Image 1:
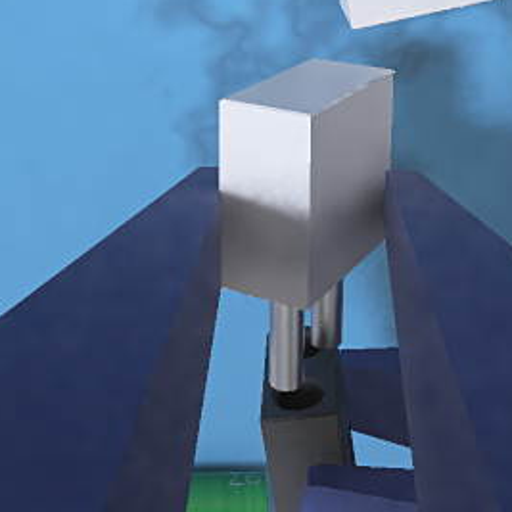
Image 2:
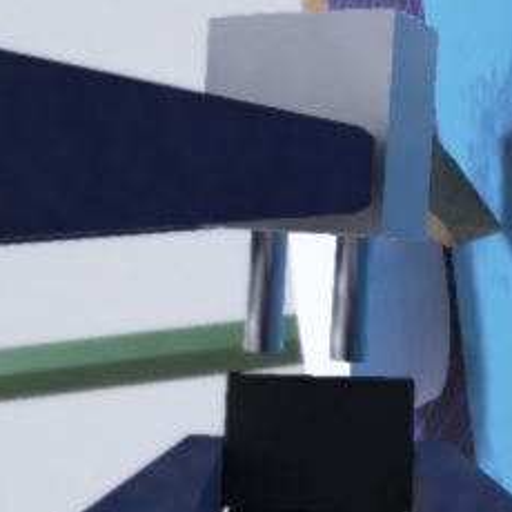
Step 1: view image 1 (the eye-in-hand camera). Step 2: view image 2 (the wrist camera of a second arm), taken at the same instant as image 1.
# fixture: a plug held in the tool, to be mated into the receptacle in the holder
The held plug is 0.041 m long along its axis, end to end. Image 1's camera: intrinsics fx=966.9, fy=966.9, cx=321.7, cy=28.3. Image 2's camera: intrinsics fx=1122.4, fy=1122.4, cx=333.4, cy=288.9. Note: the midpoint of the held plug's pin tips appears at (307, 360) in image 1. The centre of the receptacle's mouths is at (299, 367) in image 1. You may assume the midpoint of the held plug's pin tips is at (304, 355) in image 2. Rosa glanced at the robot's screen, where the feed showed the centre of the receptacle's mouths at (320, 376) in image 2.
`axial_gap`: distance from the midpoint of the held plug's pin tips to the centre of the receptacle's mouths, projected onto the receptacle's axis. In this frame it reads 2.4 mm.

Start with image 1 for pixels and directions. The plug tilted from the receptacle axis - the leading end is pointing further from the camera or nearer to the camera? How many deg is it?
1° nearer
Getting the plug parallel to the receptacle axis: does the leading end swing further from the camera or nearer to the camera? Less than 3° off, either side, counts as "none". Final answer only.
none
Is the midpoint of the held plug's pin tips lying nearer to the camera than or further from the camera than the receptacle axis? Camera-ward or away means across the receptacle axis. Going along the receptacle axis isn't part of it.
Nearer
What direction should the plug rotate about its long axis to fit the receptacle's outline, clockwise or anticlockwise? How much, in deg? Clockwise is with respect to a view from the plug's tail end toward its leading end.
28° anticlockwise
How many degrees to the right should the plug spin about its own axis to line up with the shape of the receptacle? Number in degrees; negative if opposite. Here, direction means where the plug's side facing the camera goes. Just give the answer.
28
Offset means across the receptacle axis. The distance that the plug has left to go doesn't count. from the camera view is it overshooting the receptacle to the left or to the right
to the right
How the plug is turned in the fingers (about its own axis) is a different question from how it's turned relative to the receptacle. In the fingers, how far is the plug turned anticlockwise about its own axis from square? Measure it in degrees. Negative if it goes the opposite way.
-28
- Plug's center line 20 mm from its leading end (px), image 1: (309, 229)
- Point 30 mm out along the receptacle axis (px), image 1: (269, 176)
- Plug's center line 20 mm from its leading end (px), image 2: (313, 193)
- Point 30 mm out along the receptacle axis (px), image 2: (328, 140)
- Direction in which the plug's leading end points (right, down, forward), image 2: [-0.06, 1.00, 0.04]
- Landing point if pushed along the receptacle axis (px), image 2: (303, 375)
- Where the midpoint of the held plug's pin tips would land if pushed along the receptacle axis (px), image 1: (309, 374)
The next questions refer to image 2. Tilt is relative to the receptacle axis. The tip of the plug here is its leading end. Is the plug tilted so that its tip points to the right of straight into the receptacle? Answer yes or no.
no
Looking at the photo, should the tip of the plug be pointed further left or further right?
It should be pointed further right.
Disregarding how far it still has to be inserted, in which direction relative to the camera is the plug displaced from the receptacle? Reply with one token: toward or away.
toward
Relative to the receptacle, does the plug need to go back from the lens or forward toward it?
Back from the lens, 1.4 mm.
